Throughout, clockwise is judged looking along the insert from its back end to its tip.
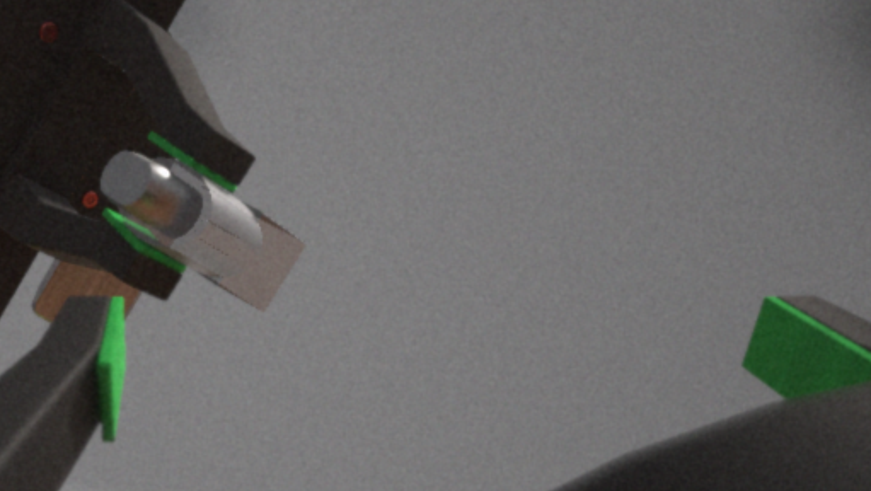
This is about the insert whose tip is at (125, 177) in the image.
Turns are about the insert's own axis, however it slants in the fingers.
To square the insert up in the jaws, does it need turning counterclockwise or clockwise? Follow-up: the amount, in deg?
counterclockwise, 5.3 deg
